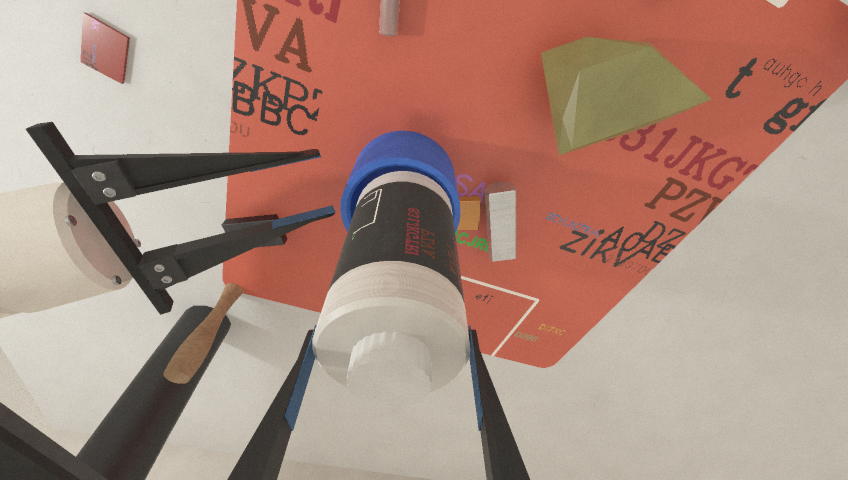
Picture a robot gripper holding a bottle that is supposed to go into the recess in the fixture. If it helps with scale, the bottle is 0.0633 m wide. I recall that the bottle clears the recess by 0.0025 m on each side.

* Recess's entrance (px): (400, 215)
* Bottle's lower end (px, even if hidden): (404, 213)
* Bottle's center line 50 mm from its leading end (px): (400, 261)
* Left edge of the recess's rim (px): (349, 209)
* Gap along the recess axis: 0.1 mm
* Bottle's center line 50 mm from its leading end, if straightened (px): (400, 261)
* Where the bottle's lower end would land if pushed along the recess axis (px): (404, 213)

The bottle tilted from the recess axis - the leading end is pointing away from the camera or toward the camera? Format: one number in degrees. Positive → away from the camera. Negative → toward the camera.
0

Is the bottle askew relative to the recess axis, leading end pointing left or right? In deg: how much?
0°

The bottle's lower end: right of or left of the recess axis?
Right

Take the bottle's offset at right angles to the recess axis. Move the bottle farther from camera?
Yes

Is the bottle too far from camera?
No
